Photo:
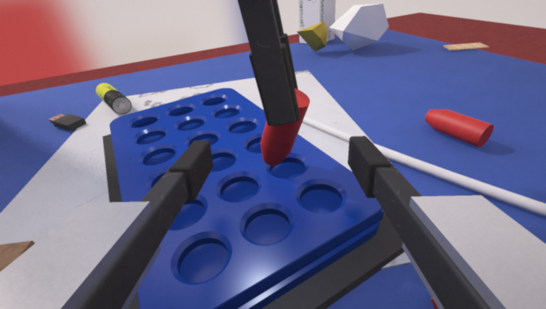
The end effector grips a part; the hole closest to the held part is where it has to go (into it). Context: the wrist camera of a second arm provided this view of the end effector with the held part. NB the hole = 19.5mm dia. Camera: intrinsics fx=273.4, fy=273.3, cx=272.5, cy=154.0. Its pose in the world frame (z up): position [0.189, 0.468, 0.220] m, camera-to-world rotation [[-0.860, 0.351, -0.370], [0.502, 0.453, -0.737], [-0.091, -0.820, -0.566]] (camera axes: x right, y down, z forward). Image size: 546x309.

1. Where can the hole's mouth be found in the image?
(287, 164)
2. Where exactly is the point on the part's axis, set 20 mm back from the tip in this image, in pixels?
(281, 129)
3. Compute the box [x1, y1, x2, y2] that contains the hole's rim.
[269, 154, 305, 176]
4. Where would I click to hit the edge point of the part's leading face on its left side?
(262, 158)
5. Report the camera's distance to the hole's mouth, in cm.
14.7 cm
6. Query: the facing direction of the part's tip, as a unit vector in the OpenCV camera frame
[-0.24, 0.71, 0.66]
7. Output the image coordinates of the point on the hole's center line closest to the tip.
(286, 158)
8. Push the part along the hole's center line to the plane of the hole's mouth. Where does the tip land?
(272, 166)
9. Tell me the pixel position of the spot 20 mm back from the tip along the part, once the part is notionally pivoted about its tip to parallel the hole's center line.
(267, 125)
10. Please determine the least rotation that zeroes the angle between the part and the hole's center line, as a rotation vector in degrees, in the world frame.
[17, 12, 0]
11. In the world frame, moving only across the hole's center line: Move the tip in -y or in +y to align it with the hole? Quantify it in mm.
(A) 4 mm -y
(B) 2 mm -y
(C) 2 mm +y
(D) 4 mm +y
D
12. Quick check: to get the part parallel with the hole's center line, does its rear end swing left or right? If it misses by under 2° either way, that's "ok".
left
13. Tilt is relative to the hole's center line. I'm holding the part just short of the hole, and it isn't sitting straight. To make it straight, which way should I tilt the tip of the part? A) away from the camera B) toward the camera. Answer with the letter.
B
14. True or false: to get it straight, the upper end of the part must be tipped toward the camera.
False
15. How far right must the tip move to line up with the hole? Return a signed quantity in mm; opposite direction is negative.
8
